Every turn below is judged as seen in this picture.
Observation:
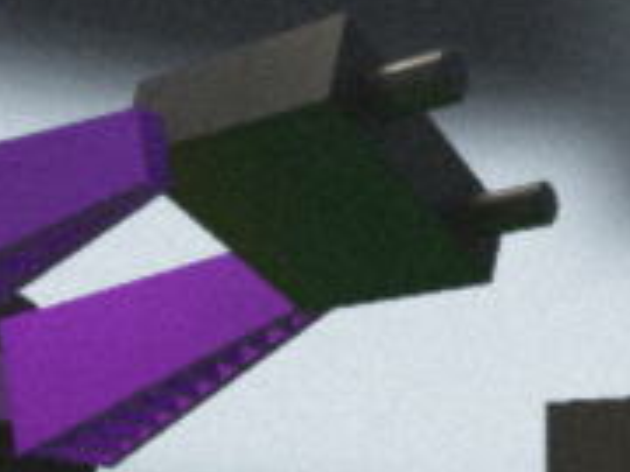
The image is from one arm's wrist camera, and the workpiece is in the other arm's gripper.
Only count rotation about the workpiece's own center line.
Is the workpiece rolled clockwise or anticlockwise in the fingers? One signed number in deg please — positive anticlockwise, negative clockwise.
-18

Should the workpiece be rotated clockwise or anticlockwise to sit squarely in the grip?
Anticlockwise
